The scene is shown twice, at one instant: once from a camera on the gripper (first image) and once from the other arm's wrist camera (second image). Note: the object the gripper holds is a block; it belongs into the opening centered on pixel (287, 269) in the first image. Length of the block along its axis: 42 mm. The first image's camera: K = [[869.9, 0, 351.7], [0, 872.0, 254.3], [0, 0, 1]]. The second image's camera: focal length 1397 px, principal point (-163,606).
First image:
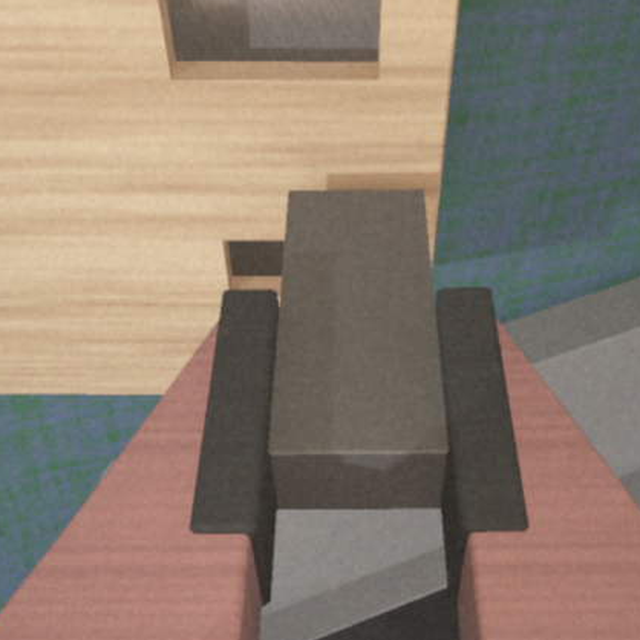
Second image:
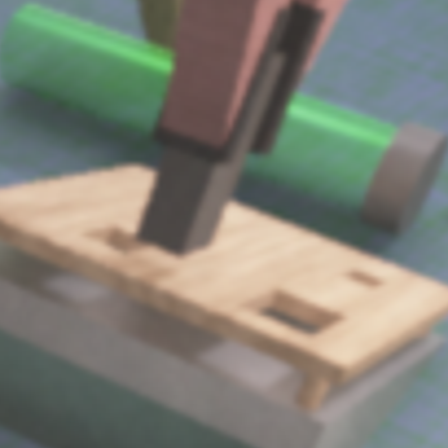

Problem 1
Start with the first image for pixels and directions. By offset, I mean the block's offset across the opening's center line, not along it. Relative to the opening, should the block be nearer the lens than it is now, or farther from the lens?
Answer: Farther

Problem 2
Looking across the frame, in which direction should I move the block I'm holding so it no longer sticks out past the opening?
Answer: To the left.

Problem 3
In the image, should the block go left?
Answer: Yes

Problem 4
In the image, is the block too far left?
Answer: No
